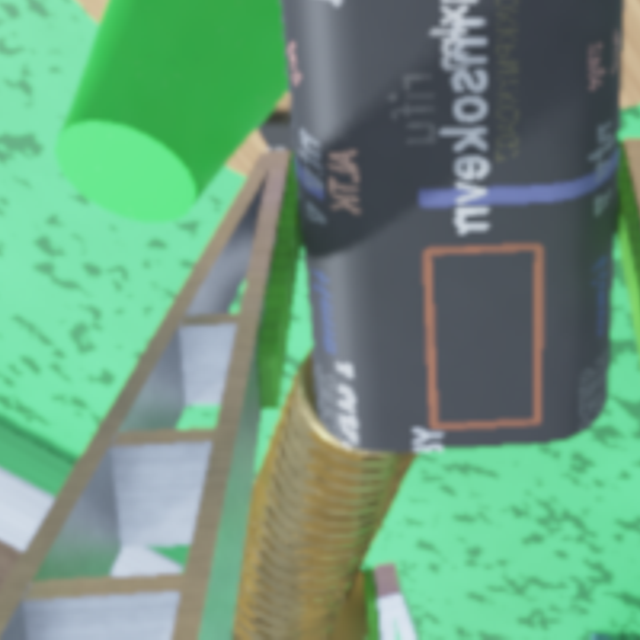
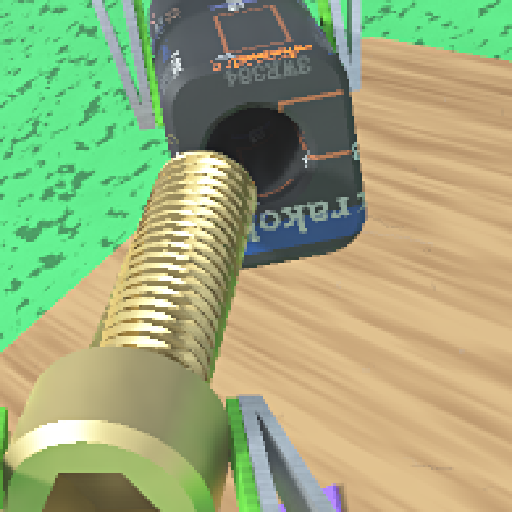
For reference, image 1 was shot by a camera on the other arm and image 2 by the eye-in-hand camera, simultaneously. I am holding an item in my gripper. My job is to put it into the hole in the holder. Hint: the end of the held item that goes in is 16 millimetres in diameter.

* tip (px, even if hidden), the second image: x=206, y=192
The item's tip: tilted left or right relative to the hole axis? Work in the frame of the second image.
right
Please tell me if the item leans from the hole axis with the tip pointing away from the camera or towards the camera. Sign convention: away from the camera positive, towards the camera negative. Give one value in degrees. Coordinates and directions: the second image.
-8
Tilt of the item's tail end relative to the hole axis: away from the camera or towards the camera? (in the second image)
away
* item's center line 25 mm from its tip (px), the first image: x=319, y=502
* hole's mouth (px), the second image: x=257, y=159
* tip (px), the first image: x=369, y=384
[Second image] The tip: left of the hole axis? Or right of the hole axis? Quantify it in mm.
8.8 mm left
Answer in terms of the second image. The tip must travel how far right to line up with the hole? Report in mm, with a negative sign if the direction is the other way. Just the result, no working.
8.8
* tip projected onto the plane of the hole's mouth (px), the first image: x=366, y=331
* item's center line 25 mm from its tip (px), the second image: x=173, y=293
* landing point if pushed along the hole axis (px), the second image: x=202, y=173
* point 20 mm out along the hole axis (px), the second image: x=273, y=207
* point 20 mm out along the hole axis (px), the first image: x=453, y=461
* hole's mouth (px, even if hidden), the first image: x=449, y=333
